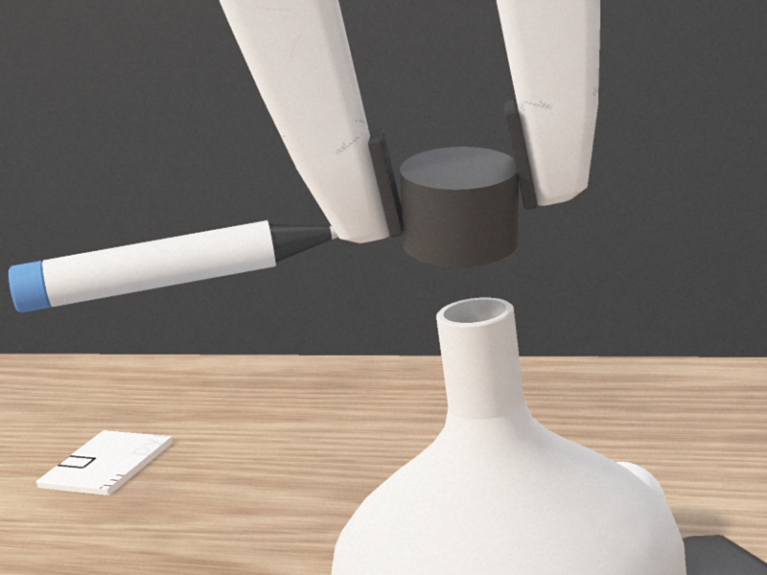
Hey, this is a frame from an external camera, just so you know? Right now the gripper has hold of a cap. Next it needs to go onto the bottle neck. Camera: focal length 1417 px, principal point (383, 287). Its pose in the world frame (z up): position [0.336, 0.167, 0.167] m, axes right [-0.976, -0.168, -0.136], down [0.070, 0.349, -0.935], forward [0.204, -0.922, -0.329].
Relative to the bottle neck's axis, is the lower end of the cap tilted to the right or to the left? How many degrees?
Left, 5°

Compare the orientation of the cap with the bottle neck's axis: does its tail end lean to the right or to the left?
Right

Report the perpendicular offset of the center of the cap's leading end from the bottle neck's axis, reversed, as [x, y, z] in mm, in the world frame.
[-1.0, 0.4, 0.0]

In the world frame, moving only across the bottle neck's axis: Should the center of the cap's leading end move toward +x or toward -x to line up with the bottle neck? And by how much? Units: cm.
-x, 0.10 cm

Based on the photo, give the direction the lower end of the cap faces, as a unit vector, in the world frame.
[0.11, -0.09, -0.99]

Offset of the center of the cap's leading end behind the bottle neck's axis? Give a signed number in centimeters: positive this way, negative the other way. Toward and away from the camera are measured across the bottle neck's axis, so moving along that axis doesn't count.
0.06

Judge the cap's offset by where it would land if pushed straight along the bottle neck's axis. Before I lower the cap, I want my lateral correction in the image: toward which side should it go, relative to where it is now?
The right.

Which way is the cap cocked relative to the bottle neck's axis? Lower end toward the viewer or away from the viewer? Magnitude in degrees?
Away, 6°

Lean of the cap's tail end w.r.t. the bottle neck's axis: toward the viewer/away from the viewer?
Toward

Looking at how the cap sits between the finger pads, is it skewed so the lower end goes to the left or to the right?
Left

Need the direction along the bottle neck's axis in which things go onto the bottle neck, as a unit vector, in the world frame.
[0.00, 0.00, -1.00]

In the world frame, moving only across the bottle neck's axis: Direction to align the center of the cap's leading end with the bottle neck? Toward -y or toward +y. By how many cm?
+y, 0.04 cm

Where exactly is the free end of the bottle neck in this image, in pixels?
(474, 311)

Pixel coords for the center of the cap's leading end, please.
(460, 244)

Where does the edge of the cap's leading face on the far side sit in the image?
(458, 221)

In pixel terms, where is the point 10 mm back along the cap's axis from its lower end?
(459, 185)

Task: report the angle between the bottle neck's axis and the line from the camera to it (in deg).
69°

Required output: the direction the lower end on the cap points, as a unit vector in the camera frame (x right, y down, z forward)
[0.04, 0.90, 0.44]

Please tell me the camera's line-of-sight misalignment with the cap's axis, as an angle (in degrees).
66°

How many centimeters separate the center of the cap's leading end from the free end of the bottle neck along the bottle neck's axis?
1.13 cm

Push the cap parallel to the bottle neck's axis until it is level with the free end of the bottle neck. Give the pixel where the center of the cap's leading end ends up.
(468, 310)
